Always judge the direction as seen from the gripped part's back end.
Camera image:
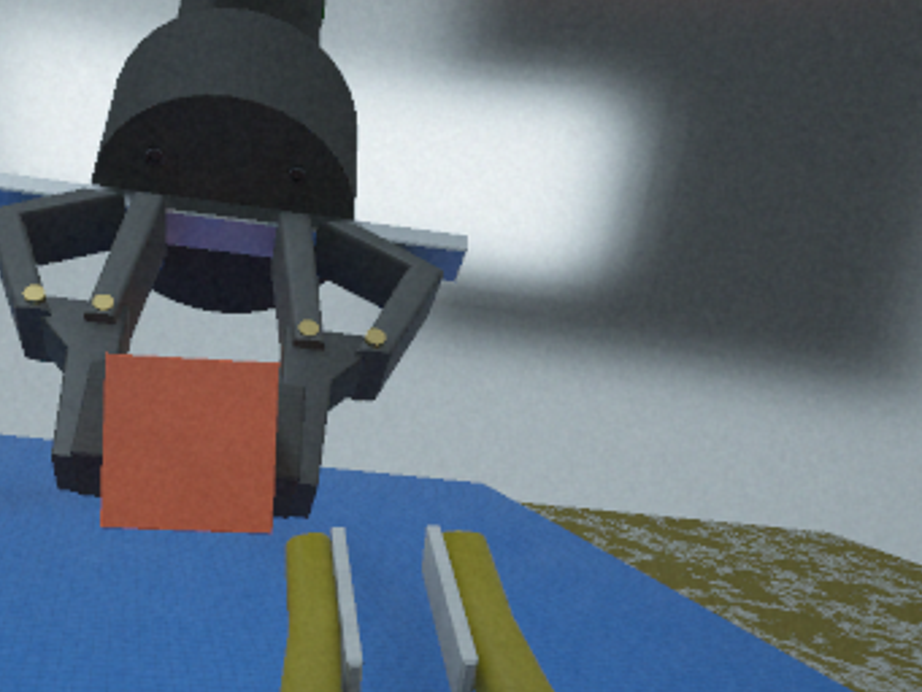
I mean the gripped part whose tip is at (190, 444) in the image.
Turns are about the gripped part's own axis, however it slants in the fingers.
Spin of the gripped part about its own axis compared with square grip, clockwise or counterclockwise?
clockwise
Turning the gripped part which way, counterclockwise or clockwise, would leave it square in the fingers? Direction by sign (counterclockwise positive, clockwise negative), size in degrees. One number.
4
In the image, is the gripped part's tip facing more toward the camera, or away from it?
toward
